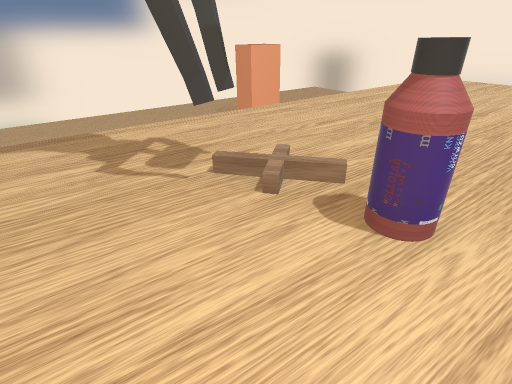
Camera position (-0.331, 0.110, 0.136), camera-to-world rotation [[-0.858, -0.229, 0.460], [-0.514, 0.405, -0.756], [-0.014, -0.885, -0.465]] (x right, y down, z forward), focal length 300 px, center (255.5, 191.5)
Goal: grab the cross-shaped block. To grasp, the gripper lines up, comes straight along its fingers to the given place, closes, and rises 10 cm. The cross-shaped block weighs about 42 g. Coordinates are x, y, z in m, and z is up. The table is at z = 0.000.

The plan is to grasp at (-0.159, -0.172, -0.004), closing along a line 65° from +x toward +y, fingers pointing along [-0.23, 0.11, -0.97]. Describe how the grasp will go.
A finger hits the cross-shaped block on the way in.
